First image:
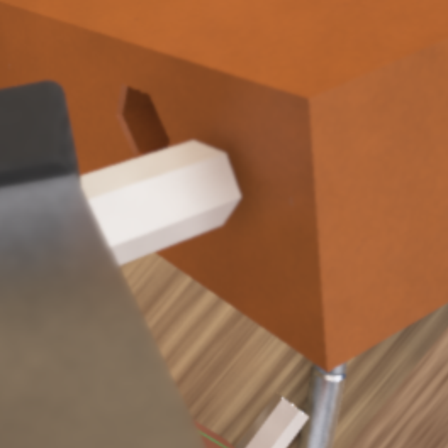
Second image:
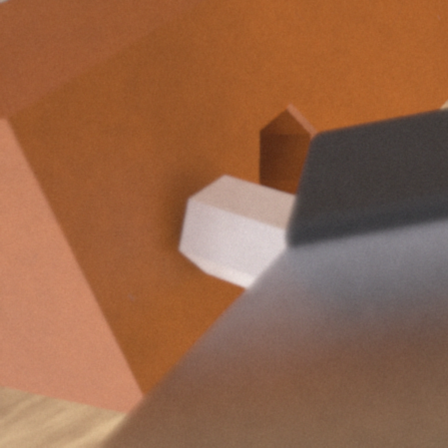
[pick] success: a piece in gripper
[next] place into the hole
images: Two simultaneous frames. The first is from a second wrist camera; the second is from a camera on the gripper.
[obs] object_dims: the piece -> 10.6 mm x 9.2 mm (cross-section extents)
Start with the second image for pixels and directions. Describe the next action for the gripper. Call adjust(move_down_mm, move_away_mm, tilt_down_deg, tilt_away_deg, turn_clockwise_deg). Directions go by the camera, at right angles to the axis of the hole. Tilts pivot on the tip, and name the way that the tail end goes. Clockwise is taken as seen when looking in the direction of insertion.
adjust(-7.9, 15.1, -11, 1, -2)
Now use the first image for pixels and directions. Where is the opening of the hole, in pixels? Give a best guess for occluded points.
x=141, y=127
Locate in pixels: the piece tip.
x=207, y=182
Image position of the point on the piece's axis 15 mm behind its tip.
x=107, y=218
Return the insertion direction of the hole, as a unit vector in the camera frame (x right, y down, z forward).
[0.88, -0.36, 0.31]
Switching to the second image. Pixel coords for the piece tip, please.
x=215, y=224
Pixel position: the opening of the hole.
x=289, y=157
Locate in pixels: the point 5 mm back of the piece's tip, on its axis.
x=251, y=236
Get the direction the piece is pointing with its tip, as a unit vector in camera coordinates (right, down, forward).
[-0.85, -0.24, 0.47]
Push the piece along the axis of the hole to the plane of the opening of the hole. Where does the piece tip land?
x=200, y=223
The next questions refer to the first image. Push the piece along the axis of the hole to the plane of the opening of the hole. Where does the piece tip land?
x=222, y=175
